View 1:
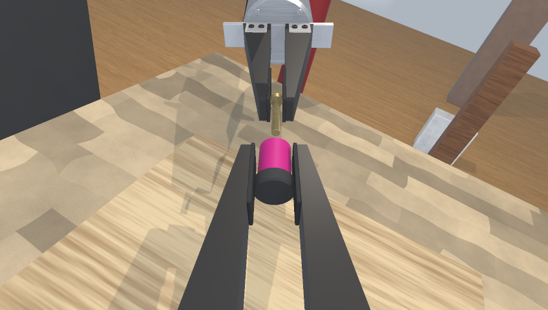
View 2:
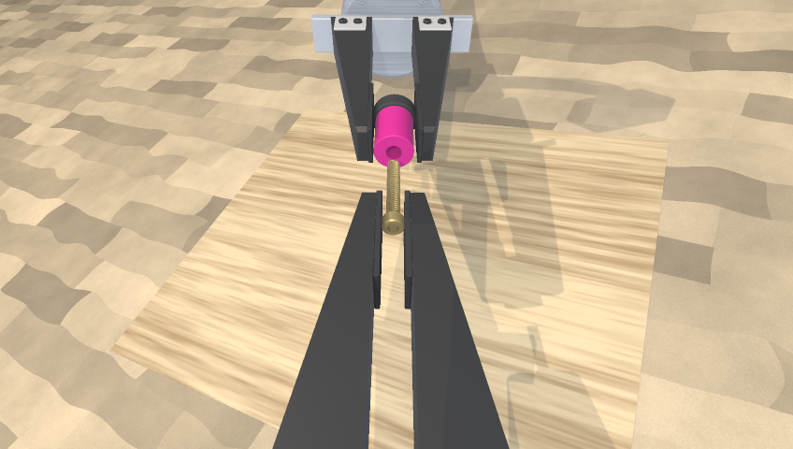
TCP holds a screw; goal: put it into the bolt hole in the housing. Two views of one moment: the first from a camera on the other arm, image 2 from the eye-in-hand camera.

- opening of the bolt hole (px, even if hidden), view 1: (275, 148)
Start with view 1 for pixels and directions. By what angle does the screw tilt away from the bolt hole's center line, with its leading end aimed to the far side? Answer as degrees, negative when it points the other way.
0.0
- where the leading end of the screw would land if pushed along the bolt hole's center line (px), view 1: (275, 145)
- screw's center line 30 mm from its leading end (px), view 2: (393, 219)
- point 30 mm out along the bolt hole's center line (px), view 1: (276, 114)
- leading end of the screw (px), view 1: (275, 133)
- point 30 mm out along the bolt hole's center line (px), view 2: (392, 203)
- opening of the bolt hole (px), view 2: (393, 152)
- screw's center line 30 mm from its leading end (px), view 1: (276, 101)
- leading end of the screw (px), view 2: (393, 164)
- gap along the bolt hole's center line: 10.3 mm
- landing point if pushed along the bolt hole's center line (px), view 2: (393, 148)
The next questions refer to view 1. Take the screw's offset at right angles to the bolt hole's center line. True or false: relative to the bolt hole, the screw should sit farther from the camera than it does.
True
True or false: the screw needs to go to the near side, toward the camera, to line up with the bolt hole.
False
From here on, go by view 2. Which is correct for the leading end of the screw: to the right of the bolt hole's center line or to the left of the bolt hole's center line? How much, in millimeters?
0.0 mm
